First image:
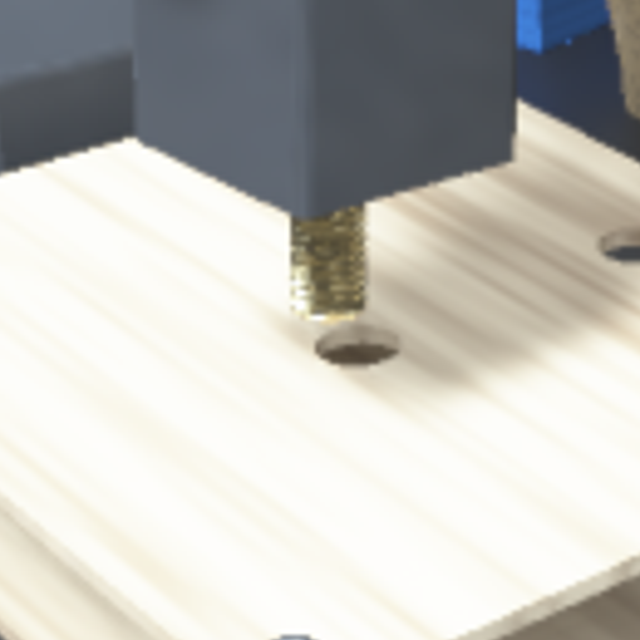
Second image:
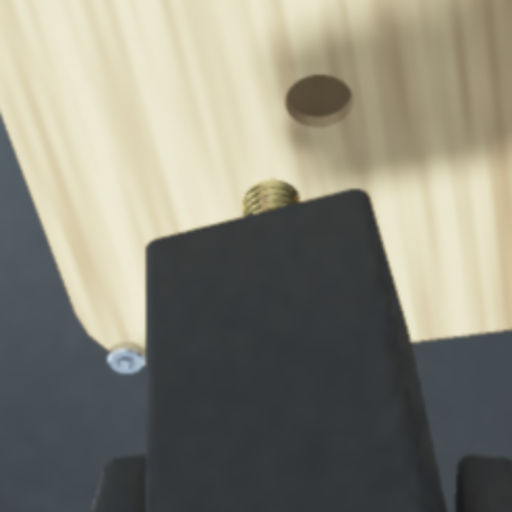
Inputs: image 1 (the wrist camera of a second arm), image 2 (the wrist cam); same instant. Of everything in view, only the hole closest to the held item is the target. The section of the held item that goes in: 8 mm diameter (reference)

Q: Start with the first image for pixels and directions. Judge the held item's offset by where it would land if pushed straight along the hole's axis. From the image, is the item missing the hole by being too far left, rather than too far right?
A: Yes
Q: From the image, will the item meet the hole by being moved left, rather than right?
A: No
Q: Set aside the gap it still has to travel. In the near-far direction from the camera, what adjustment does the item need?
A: Move it farther from the camera.
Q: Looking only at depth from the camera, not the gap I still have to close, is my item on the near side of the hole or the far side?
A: It's on the near side.
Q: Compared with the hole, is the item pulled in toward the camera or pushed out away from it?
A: Pulled in
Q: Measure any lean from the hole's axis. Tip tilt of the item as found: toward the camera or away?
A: As found, the tip is tilted 4° toward the camera.
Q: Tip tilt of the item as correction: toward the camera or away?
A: As correction, the tip should be tilted 4° away from the camera.
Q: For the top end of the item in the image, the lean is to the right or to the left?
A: right
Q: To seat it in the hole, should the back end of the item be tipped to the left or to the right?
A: left
